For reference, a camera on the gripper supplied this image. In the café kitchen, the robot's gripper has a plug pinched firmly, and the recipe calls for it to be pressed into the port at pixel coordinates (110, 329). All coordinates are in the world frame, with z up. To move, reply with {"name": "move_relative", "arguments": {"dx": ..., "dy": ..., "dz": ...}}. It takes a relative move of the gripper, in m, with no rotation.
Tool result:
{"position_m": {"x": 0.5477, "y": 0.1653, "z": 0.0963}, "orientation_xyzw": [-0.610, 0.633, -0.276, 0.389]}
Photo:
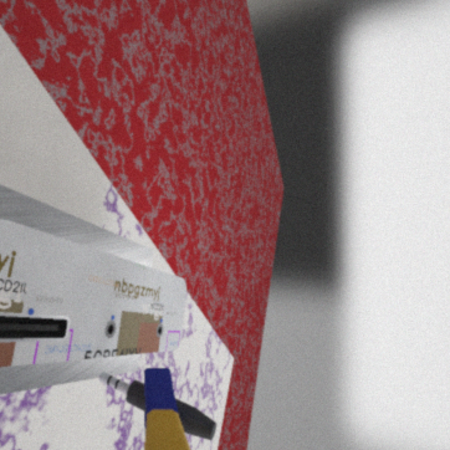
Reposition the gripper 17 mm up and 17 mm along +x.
{"name": "move_relative", "arguments": {"dx": 0.0170, "dy": 0.0000, "dz": 0.0170}}

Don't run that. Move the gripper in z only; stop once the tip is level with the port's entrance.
{"name": "move_relative", "arguments": {"dx": 0.0000, "dy": 0.0000, "dz": -0.0036}}
